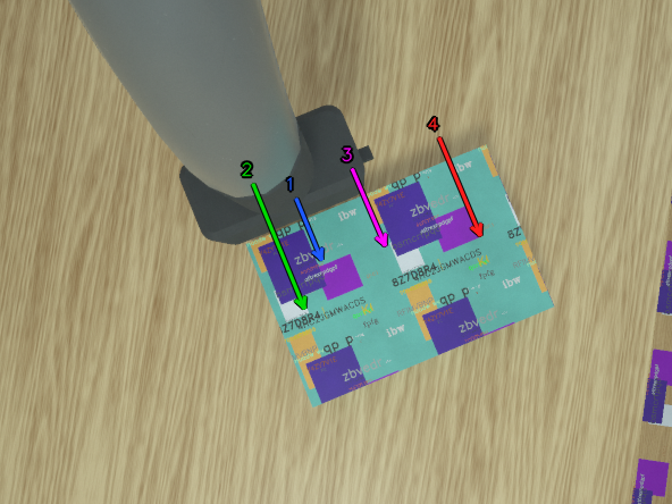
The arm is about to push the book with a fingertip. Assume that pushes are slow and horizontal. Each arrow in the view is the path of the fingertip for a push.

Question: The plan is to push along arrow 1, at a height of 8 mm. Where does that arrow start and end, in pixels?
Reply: From (296, 199) to (321, 258)

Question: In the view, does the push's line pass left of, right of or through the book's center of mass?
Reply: Left of it

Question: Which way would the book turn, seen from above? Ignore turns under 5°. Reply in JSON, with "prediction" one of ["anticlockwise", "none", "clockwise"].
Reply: {"prediction": "anticlockwise"}
